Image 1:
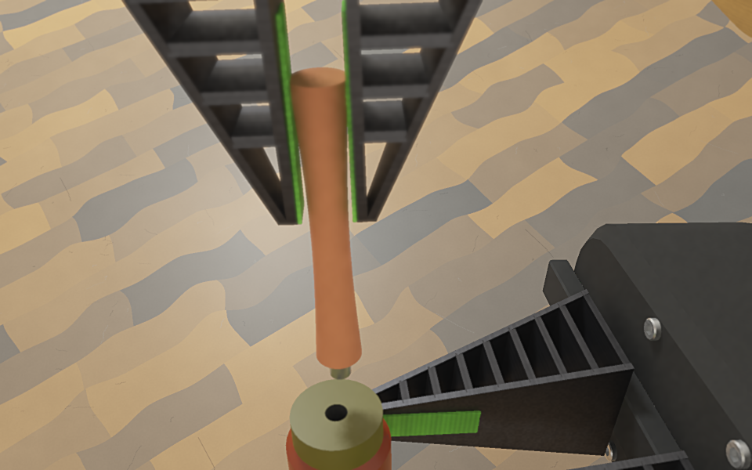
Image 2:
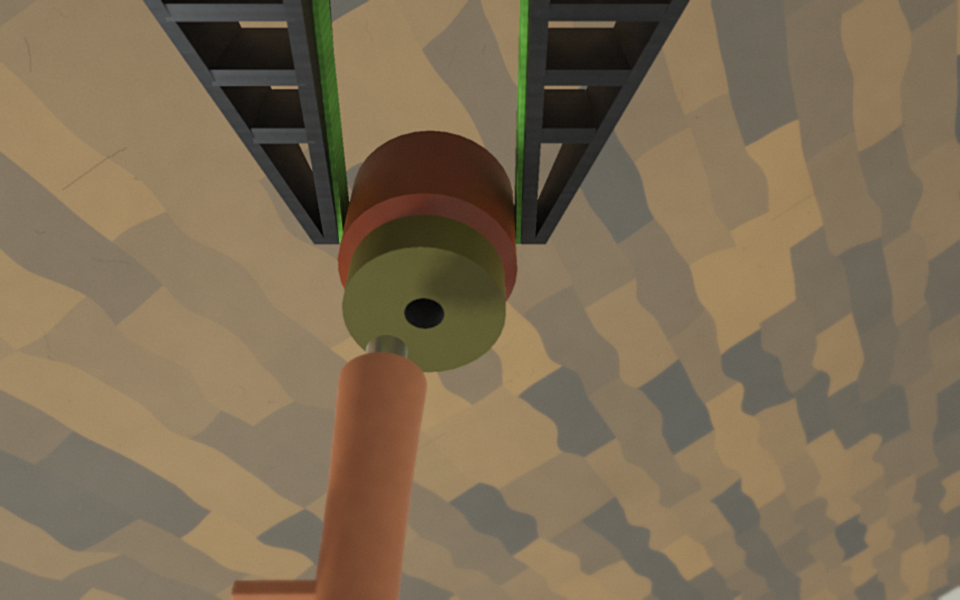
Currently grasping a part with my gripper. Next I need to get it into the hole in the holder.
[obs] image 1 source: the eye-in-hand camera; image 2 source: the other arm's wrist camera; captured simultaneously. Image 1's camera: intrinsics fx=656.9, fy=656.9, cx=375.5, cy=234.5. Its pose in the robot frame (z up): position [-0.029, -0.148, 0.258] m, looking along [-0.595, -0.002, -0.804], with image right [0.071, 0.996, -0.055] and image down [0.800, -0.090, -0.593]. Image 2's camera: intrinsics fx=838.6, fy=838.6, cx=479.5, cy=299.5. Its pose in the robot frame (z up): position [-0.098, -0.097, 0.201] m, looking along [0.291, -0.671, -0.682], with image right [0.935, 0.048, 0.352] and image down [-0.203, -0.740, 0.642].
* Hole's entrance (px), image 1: [336, 412]
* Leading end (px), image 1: [340, 372]
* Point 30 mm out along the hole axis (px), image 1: [325, 287]
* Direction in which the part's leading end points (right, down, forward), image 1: [0.03, 0.84, 0.54]
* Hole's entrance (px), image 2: [424, 313]
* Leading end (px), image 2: [387, 349]
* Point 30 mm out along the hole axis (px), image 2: [405, 552]
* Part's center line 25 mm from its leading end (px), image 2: [359, 567]
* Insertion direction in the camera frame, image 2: [0.00, -0.63, 0.77]
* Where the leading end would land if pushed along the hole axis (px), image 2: [393, 303]
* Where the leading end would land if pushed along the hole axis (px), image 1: [342, 399]
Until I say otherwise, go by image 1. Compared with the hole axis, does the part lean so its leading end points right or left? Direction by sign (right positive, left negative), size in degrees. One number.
0
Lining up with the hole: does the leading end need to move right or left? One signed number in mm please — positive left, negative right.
+1.4
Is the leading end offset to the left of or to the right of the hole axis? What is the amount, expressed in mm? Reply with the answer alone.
Right, 1.4 mm
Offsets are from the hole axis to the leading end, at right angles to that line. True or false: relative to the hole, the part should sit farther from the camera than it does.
False
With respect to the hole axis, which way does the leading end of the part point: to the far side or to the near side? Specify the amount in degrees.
0 deg
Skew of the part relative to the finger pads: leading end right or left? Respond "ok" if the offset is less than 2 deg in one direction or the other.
ok
